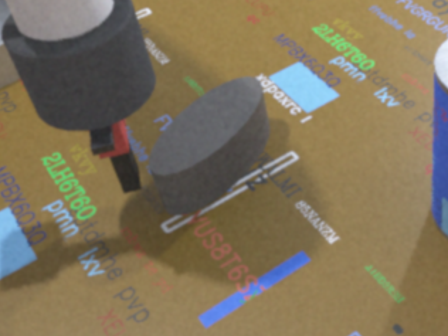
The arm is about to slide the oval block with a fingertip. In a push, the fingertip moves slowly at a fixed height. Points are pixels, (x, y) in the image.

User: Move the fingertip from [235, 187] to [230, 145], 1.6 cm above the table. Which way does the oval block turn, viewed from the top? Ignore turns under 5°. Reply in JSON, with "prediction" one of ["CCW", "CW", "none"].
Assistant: {"prediction": "CCW"}
